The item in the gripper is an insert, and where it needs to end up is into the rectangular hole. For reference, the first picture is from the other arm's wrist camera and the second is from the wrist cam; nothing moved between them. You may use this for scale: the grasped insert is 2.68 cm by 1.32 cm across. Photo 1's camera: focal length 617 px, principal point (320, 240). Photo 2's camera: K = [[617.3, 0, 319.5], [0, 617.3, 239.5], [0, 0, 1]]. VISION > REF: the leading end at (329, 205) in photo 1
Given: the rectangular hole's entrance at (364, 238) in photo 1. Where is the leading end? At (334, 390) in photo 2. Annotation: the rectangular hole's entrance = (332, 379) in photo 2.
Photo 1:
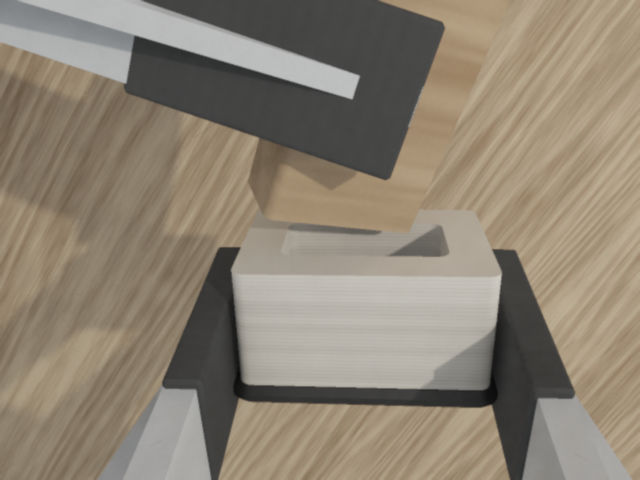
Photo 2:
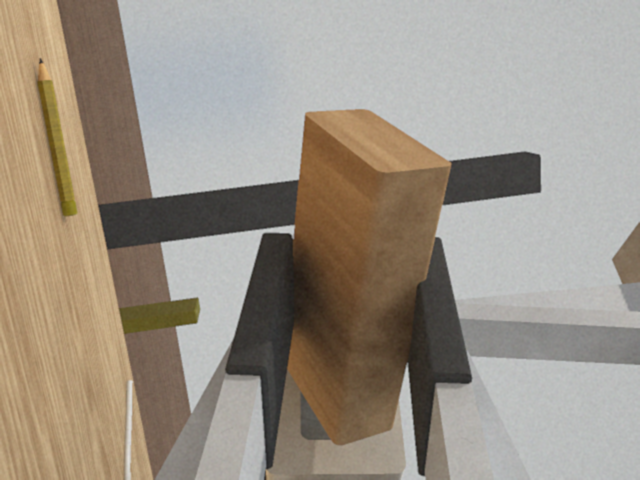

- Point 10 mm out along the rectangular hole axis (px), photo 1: (365, 183)
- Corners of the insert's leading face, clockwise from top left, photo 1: (245, 177), (382, 195), (412, 233), (264, 219)
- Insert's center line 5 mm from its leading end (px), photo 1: (338, 180)
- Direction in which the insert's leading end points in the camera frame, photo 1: [-0.30, 0.83, 0.48]
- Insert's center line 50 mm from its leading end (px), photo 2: (368, 165)
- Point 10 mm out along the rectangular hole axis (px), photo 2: (334, 355)
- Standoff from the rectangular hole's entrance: 0.60 cm
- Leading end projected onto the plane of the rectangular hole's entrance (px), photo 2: (333, 404)
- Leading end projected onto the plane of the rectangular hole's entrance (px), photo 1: (330, 238)
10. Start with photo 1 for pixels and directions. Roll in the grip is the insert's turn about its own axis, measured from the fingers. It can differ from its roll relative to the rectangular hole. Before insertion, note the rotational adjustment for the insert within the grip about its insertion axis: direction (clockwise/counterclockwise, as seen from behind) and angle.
Clockwise, 29°
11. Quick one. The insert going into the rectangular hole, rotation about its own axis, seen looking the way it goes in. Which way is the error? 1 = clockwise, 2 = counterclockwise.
2
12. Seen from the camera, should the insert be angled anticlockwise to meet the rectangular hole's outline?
No
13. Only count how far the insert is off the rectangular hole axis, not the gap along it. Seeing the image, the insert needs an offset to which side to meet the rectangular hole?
The right
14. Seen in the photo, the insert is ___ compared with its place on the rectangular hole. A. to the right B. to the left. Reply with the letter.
B
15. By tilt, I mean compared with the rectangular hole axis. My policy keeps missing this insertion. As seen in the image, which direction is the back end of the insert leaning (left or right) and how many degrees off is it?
Right, 19 degrees
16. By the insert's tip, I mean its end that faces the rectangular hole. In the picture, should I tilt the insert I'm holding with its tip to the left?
No
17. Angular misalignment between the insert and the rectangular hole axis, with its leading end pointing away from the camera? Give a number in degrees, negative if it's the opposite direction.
+6
